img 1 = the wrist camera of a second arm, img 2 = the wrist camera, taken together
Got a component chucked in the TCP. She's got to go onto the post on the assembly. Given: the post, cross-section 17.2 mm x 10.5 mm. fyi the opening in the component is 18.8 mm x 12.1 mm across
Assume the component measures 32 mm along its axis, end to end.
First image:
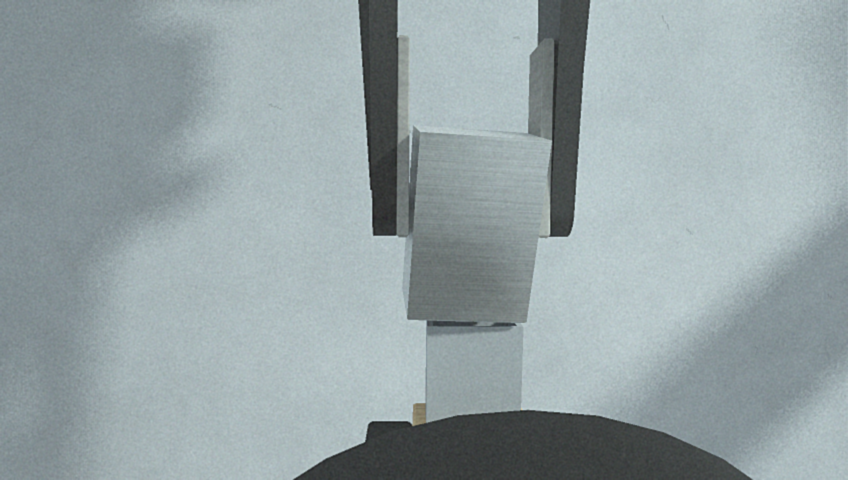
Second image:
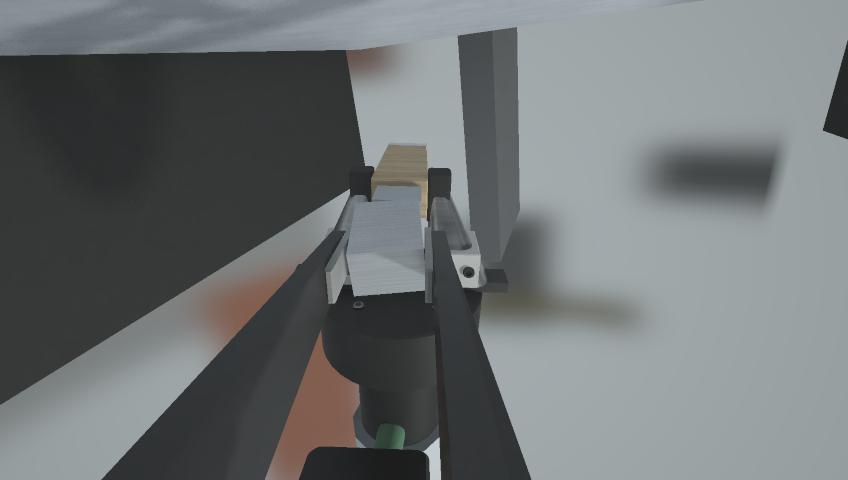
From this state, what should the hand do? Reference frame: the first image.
Tilt the component's back end 5° to the left and 9° further from the camera, pivoting on its leading end. Turn it 5° clockwise, as seen from its back end. Shift the component 2 mm to the right and 1 mm further from the camera. Then slide it straight on.

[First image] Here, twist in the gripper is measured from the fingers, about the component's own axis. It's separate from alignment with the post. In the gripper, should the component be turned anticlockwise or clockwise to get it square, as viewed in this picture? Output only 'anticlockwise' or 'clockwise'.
clockwise

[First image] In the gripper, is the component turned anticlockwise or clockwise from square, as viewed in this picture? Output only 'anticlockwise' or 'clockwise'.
anticlockwise

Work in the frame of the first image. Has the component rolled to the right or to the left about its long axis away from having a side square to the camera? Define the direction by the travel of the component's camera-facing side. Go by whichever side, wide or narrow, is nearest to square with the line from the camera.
right
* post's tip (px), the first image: (472, 319)
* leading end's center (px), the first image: (460, 305)
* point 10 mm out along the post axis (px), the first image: (473, 266)
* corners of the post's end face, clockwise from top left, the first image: (426, 312), (512, 312), (523, 327), (427, 326)
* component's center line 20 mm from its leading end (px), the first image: (471, 200)
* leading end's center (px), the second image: (389, 219)
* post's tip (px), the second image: (396, 214)
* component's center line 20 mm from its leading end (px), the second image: (388, 250)
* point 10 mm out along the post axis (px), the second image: (394, 224)
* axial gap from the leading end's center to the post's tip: 3 mm
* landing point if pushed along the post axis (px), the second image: (389, 216)
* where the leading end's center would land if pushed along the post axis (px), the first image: (460, 320)

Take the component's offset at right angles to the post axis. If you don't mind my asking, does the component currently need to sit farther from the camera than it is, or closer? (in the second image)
closer
